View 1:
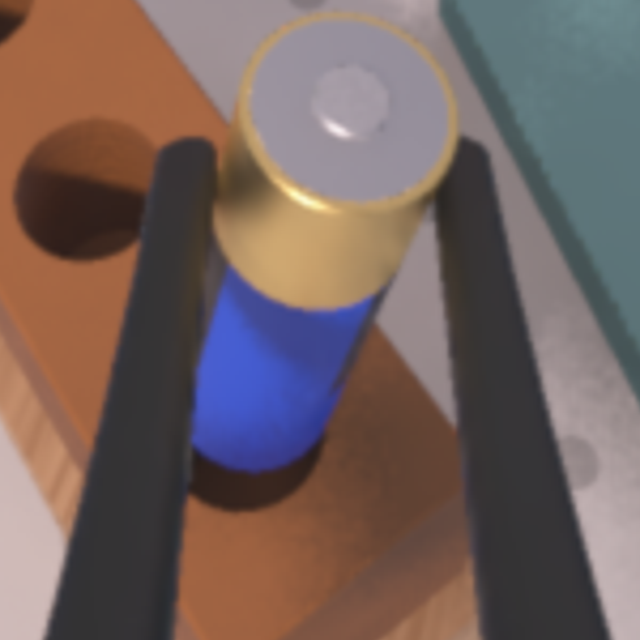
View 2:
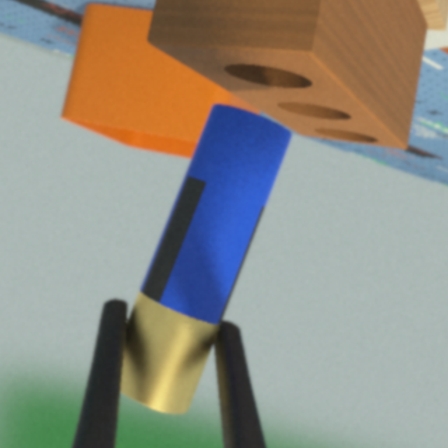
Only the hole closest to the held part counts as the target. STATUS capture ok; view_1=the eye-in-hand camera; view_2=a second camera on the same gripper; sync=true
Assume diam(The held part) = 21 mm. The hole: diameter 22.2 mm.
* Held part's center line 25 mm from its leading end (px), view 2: (215, 213)
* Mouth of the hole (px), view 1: (243, 420)
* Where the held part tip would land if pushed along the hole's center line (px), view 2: (260, 76)
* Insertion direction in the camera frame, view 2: [0.20, -0.97, 0.11]
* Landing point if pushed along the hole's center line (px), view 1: (254, 413)
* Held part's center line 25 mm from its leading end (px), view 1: (280, 301)
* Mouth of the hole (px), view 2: (267, 76)
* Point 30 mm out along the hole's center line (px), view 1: (231, 331)
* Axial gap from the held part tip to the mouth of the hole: 11.2 mm

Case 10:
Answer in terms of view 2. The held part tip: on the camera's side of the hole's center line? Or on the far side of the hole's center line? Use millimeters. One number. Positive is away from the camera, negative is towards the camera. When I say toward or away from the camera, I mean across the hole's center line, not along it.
0.5

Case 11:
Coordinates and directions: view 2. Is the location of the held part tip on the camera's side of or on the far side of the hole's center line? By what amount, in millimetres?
0.5 mm to the far side

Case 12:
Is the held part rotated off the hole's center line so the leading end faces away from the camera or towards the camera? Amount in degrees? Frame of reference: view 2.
2 deg away

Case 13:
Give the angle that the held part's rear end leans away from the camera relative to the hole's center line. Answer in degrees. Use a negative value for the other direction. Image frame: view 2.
-2
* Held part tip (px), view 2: (252, 119)

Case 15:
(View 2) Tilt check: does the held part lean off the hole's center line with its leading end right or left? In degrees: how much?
10 deg right

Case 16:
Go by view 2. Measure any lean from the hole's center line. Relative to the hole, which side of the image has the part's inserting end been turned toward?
Right
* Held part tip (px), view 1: (251, 382)
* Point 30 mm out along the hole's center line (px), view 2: (244, 195)
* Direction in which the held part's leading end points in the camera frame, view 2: [0.37, -0.92, 0.11]
